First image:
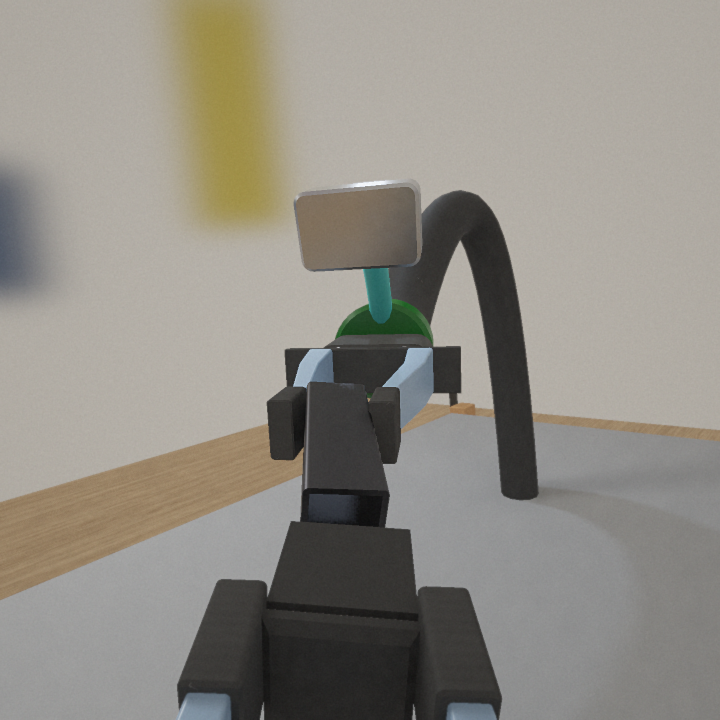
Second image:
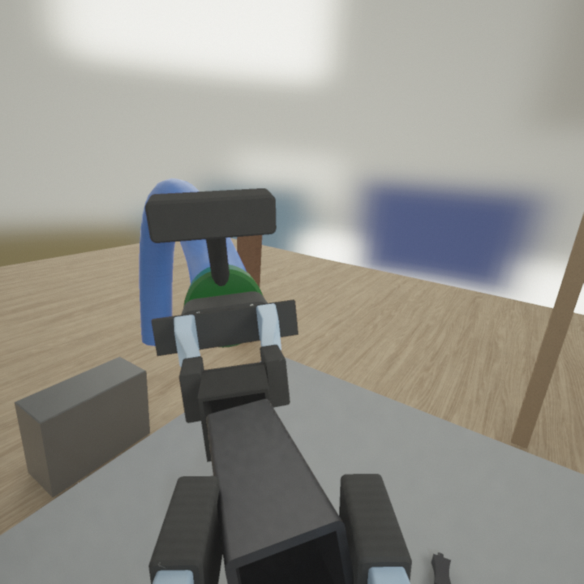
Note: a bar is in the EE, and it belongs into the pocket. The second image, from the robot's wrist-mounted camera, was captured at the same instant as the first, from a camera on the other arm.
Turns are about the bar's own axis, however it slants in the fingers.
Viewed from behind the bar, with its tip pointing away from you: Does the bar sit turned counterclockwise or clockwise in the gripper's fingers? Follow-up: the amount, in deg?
counterclockwise, 10°

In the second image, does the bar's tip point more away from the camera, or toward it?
away

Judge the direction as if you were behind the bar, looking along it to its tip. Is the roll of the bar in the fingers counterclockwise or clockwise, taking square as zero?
counterclockwise

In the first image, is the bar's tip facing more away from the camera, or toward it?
toward

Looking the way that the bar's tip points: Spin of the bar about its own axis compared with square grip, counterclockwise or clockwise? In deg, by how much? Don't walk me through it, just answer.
counterclockwise, 10°
